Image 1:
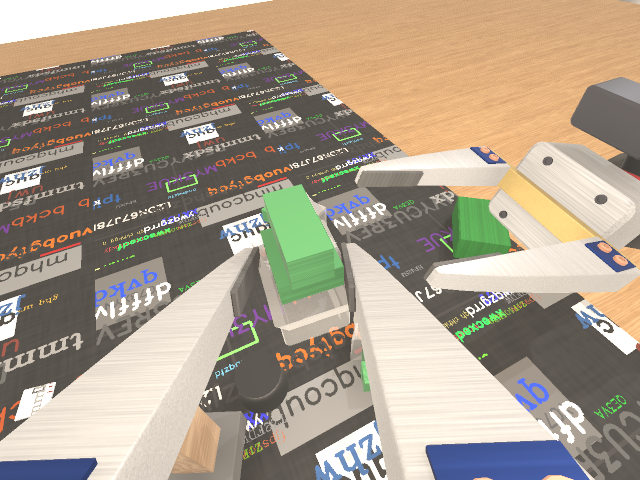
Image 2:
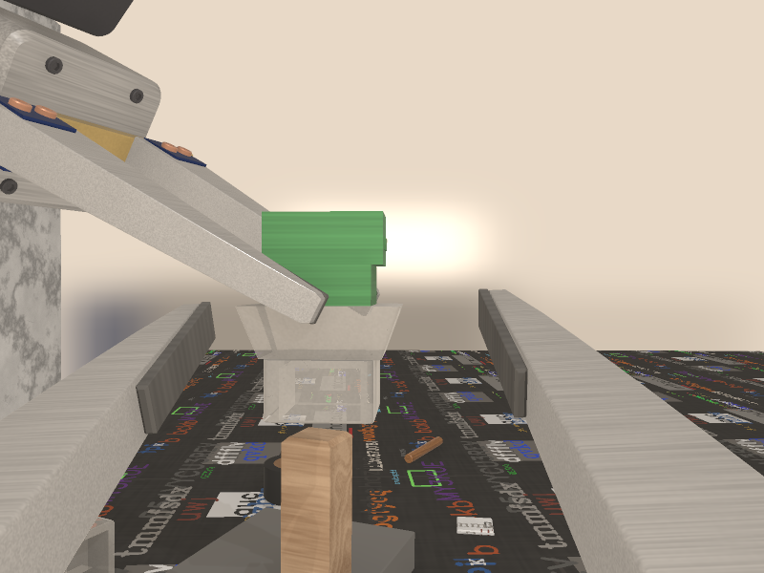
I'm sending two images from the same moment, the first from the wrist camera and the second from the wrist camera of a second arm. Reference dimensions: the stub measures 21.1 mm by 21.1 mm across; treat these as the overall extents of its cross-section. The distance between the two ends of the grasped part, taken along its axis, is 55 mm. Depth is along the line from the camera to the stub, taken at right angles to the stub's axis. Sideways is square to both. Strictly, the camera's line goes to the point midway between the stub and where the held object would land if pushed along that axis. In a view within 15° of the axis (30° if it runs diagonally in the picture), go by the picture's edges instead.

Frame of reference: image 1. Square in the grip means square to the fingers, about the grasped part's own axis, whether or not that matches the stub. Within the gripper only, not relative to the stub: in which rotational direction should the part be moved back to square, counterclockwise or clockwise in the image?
Clockwise

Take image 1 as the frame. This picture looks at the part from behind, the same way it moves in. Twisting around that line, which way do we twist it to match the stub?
Clockwise.

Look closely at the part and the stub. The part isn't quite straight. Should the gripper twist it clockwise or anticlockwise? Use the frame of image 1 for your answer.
clockwise

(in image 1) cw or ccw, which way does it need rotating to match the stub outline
cw

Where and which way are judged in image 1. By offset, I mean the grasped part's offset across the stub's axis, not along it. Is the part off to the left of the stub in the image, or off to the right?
It's off to the right.
